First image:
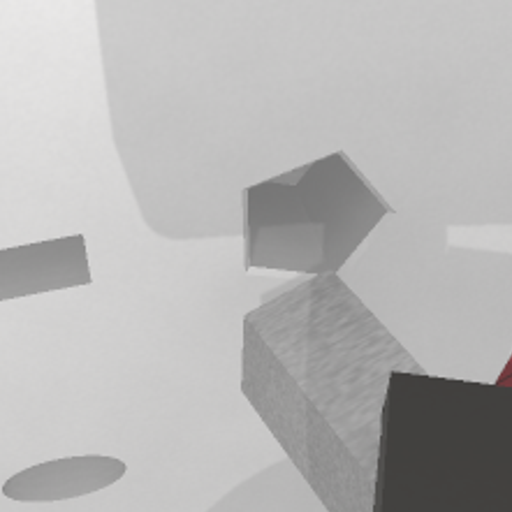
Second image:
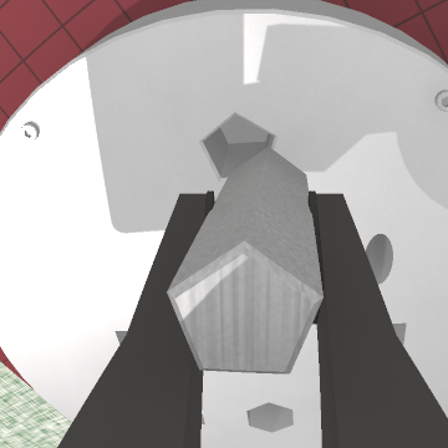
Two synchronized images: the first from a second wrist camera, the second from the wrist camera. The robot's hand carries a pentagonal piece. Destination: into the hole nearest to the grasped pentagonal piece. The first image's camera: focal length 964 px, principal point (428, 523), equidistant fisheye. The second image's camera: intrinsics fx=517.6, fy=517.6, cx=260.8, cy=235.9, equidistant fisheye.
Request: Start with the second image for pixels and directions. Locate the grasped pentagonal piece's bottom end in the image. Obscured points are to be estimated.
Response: (268, 184)
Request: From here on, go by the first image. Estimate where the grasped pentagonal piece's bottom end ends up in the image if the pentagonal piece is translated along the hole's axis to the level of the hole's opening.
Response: (278, 275)
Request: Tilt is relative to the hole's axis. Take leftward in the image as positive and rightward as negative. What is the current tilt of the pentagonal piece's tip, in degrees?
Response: 14°
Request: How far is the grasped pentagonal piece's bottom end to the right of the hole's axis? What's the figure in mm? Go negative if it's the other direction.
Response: -7
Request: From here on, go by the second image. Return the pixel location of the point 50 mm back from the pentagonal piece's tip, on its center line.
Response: (255, 253)
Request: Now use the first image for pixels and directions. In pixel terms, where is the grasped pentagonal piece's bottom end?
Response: (297, 332)
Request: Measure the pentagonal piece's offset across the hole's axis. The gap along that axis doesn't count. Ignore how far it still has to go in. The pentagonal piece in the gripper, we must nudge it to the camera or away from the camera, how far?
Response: To the camera, 6 mm.
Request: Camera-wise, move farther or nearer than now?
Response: Nearer
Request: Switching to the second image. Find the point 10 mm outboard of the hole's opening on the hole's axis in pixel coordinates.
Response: (236, 166)
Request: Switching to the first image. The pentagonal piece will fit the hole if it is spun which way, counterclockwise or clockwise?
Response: counterclockwise
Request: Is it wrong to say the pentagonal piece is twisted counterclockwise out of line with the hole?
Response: Yes
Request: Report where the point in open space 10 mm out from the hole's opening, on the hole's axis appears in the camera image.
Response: (331, 267)
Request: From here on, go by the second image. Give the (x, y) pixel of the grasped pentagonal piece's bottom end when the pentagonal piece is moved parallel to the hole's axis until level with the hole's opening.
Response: (269, 164)
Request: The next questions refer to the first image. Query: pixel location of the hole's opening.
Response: (313, 223)
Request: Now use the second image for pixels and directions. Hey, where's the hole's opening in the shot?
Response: (239, 150)
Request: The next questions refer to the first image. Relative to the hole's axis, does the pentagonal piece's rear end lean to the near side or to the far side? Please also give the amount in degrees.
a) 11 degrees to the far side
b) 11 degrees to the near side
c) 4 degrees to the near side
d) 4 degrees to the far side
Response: d
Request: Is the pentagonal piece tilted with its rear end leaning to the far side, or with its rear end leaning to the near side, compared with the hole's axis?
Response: far side
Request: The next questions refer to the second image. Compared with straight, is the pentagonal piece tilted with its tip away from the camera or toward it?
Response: It's tilted with its tip away from the camera.
